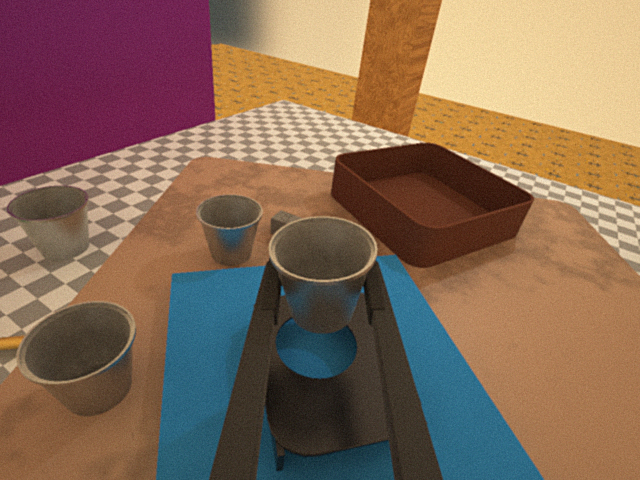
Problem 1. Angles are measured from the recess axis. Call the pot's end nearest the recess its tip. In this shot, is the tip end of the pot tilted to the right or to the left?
It's tilted to the right.
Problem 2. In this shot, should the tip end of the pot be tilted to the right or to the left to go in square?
It should be tilted to the left.
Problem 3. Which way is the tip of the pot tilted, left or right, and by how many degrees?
Right, 6 degrees
